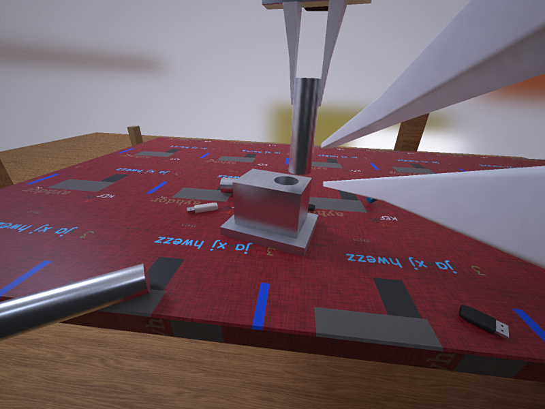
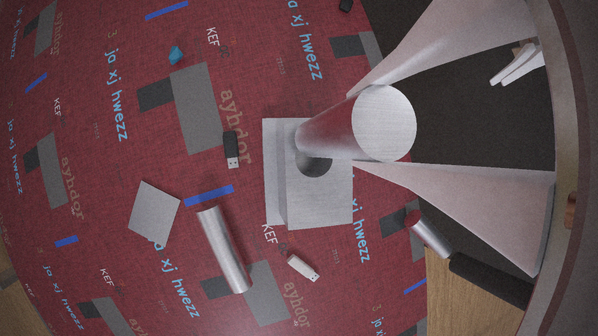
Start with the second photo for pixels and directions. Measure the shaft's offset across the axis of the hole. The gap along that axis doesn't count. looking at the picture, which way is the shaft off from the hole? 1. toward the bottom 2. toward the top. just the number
2
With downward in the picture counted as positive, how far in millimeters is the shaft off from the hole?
-16.0 mm
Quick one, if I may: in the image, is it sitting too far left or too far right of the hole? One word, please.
left
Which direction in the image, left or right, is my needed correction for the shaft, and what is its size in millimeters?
Right, 5.0 mm
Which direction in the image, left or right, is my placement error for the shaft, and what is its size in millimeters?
Left, 5.0 mm
